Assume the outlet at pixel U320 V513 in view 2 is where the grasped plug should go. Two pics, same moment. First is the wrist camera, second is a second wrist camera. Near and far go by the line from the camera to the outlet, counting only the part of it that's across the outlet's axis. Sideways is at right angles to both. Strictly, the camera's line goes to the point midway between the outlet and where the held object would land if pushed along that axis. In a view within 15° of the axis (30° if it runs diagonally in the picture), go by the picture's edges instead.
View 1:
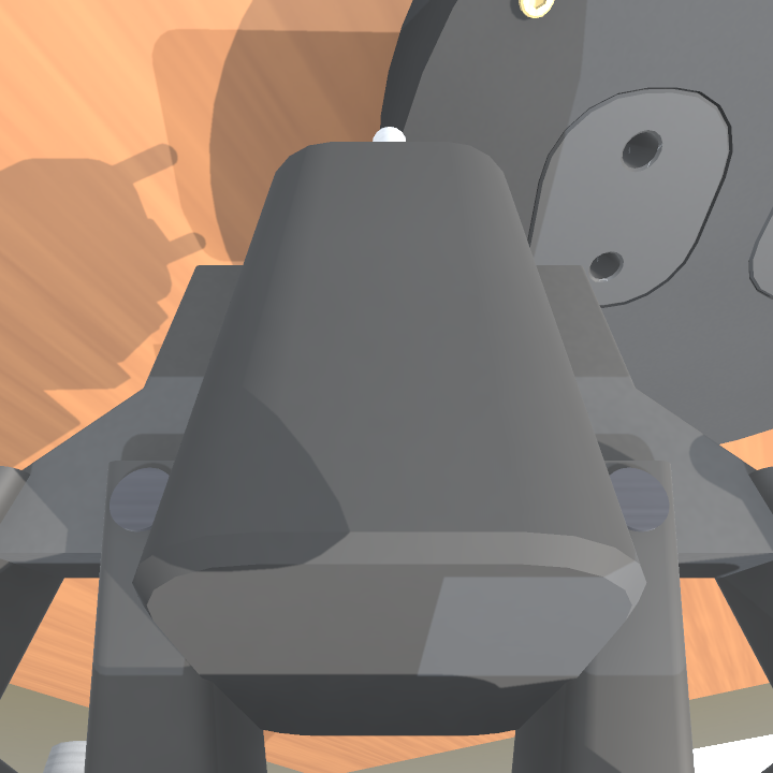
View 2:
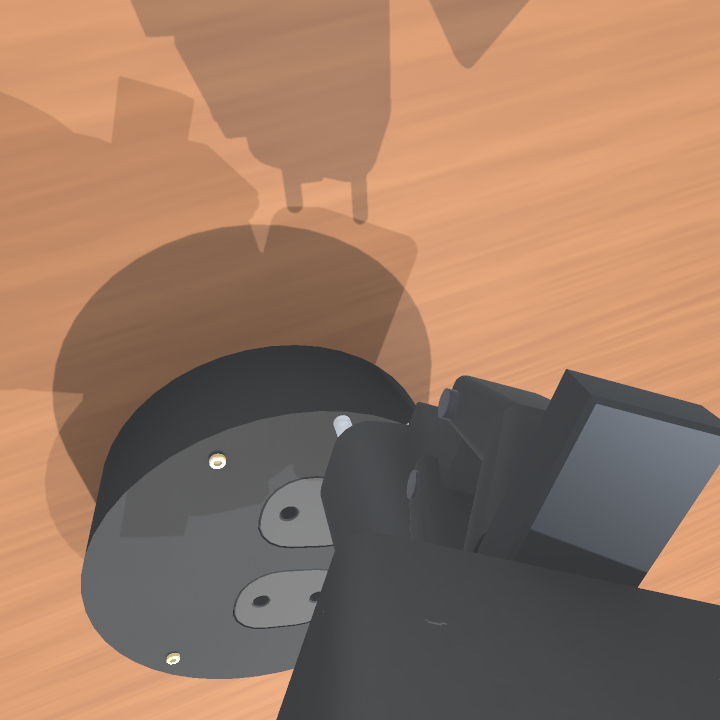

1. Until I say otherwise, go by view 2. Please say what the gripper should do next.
Tilt the grasped plug's back end 4.6 degrees away from the viewer, pivoting on its leading end. Move the grasped plug 22.8 mm to the left and 29.2 mm away from the viewer. Then slide it straight in.
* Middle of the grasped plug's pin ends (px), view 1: (389, 211)
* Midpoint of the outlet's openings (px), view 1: (622, 213)
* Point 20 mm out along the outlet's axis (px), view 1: (682, 281)
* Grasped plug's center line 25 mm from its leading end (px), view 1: (389, 324)
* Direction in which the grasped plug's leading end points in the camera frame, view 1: [0.00, -0.71, 0.71]
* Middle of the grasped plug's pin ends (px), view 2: (376, 425)
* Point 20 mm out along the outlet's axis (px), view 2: (337, 572)
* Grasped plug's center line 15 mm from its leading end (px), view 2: (394, 461)
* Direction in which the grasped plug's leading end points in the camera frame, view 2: [-0.25, -0.43, 0.87]
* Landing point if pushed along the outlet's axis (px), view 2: (369, 412)
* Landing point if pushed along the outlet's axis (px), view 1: (387, 195)
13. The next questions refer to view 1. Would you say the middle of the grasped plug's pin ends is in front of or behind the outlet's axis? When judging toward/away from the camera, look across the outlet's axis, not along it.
In front
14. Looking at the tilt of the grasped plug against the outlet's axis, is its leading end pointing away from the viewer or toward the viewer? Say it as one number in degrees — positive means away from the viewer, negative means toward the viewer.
-1.0
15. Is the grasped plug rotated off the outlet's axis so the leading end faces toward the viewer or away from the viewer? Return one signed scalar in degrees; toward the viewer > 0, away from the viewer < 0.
1.0
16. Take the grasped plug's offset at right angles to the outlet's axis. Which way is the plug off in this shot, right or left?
It's off to the left.
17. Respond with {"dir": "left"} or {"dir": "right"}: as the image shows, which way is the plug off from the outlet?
{"dir": "left"}
